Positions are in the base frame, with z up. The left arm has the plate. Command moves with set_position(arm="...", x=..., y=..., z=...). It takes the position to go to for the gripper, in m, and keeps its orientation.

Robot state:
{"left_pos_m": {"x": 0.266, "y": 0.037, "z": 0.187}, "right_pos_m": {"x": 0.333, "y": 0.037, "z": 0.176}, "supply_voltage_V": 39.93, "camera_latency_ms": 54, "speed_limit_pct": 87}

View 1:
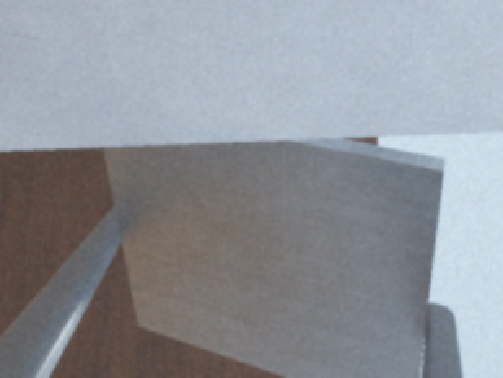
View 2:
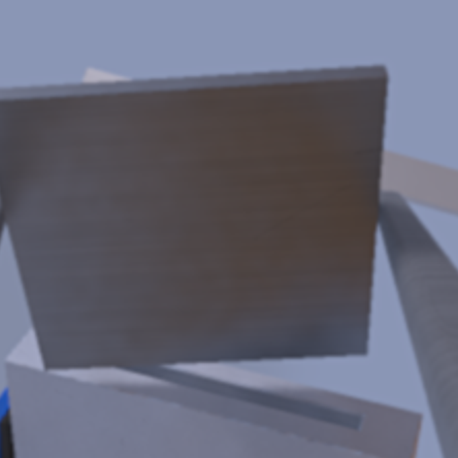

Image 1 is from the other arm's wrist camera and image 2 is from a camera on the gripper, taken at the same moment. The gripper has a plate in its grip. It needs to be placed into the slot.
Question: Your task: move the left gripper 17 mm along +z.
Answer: set_position(arm="left", x=0.266, y=0.037, z=0.204)
